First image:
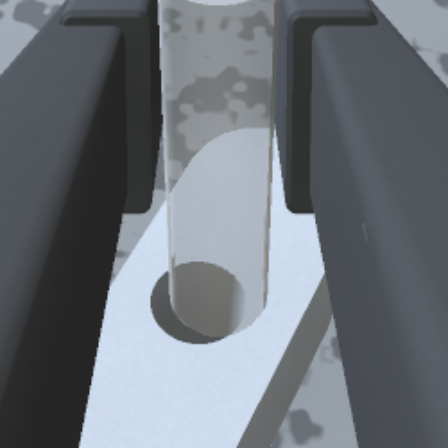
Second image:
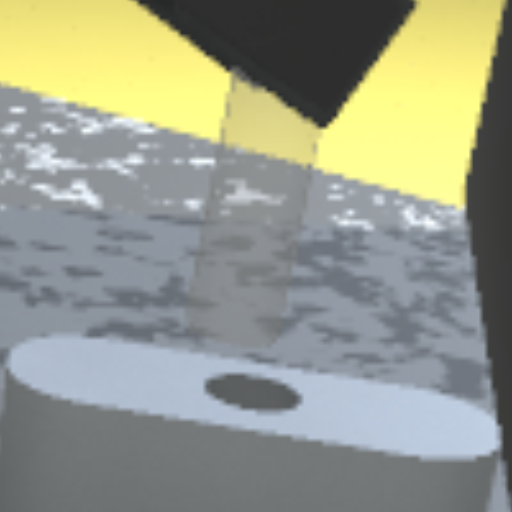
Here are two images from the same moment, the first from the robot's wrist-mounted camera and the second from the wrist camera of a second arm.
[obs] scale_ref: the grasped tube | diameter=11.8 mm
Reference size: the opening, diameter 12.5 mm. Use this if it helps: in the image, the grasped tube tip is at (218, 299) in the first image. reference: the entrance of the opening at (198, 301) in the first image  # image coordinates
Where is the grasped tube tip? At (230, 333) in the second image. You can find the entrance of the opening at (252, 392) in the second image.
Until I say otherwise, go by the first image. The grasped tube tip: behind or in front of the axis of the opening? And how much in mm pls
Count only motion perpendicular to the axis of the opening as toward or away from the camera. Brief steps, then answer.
The first image: tip at (218, 299), opening at (198, 301)
The second image: tip at (230, 333), opening at (252, 392)
Let g be the gap along the axis, d the offset away from the first image's camera, and s the offset to the right in the first image
s ≈ 2.5 mm
In the first image it looks 0.4 mm out along the axis: 0.54 g + 0.84 d - 0.01 s = 0.4
In the second image it looks 6.9 mm out along the axis: 0.94 g + 0.14 d - 0.33 s = 6.9
Solving: g = 9.0 mm, d = -5.3 mm
Final answer: 5.3 mm in front

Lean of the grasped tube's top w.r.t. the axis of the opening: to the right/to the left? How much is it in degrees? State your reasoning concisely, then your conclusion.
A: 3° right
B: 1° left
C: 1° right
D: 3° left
Tip at (218, 299)
30 mm back along its center line: (218, 127)
If it were straight, that would be at (231, 142)
The difference has a component of 14.2 px to the left
At about 9.41 px/mm, that's 14.2 / 9.41 = 1.5 mm
Its top leans asin(1.5 / 30) = 3° that way, so its tip points to the right
Final answer: D

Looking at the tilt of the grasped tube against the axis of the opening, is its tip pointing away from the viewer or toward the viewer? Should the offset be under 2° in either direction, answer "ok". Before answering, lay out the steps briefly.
If it were straight, the grasped tube would be seen about 33° from end-on
It's seen about 37° from end-on
Its top leans 37 - 33 = 4° away from the viewer, so its tip points toward the viewer
Final answer: toward

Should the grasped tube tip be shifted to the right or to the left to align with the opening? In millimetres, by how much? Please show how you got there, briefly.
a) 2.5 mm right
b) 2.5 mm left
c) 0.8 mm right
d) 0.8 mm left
Tip at (218, 299), opening at (198, 301)
Gap along the axis ≈ 9.0 mm
Pushed straight in, it lands at (215, 338)
Its miss has a component of 19.6 px to the right
Scale that way ≈ 7.8 px/mm
Offset = 19.6 / 7.8 = 2.5 mm
Final answer: b
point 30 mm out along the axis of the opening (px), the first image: (207, 155)
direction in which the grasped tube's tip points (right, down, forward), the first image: [0.00, 0.75, 0.66]
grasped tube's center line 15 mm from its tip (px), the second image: (253, 218)
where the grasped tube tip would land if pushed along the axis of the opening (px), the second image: (220, 399)
